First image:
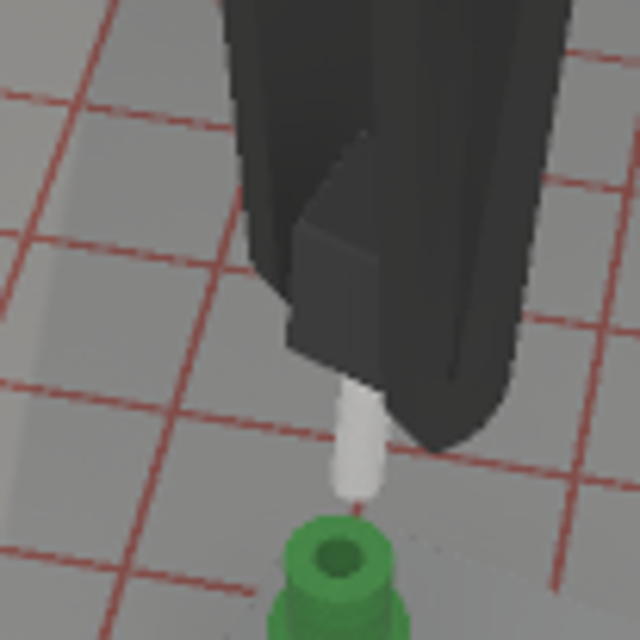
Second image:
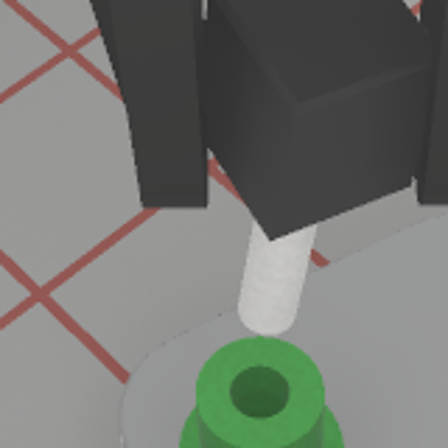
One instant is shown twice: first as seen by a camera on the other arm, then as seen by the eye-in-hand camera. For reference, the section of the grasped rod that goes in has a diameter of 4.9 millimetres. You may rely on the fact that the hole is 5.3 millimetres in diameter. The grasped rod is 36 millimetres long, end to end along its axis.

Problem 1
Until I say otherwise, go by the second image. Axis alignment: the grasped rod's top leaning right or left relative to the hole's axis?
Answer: Right
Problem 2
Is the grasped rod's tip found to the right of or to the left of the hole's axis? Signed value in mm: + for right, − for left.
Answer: 0.8
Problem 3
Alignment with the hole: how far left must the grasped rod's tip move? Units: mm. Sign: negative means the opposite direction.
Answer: 0.8
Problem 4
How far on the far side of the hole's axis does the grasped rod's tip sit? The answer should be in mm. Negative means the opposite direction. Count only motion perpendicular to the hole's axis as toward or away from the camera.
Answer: 1.5
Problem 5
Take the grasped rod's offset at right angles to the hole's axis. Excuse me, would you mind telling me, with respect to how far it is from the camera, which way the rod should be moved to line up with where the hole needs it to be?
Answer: Nearer the camera
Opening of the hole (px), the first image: (338, 557)
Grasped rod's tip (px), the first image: (356, 480)
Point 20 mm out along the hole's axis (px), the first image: (338, 415)
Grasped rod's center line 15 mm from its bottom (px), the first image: (369, 378)
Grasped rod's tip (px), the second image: (266, 310)
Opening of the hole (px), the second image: (259, 391)
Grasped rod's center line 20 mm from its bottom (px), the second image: (297, 166)
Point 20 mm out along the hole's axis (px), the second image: (256, 265)
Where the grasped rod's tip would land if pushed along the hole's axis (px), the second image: (268, 376)
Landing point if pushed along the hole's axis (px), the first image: (355, 555)
